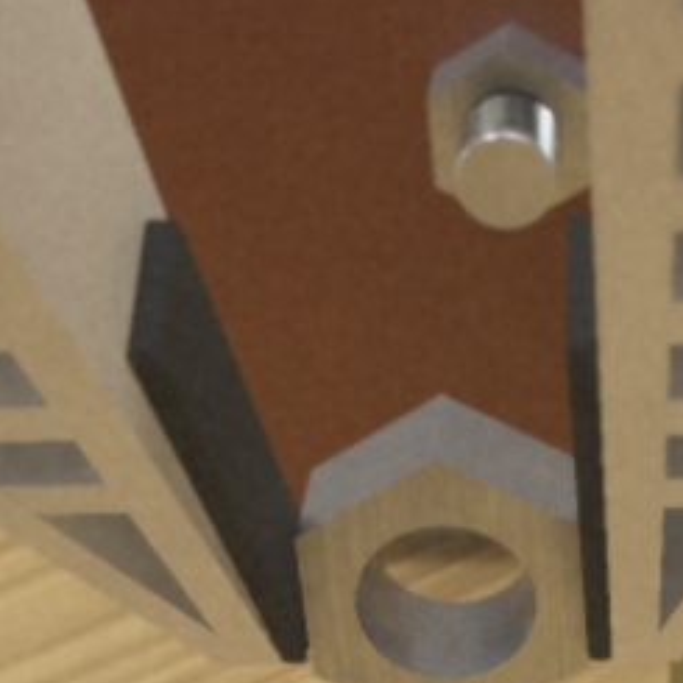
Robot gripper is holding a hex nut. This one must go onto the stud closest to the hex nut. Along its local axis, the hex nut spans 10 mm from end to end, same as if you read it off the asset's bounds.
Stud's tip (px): [505, 183]
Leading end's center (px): [453, 531]
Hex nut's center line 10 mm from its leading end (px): [446, 603]
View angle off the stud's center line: 23°
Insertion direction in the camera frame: [0.00, -0.61, 0.79]
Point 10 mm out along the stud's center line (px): [499, 219]
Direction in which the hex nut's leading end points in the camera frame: [-0.04, -0.54, 0.84]
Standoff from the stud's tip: 77.1 mm
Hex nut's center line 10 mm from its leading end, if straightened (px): [441, 613]
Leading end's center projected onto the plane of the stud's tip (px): [509, 141]
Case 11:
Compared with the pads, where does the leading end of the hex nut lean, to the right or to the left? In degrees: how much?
Left, 2°
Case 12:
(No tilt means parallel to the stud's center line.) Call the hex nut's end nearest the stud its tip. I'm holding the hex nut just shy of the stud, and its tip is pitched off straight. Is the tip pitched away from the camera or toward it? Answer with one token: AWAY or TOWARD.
AWAY
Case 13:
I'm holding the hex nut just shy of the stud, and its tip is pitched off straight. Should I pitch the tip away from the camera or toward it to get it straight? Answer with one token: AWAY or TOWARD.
TOWARD
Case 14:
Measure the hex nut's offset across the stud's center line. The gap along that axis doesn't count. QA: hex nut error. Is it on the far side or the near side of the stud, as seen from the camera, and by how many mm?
Near side, 4.9 mm
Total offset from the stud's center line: 4.9 mm
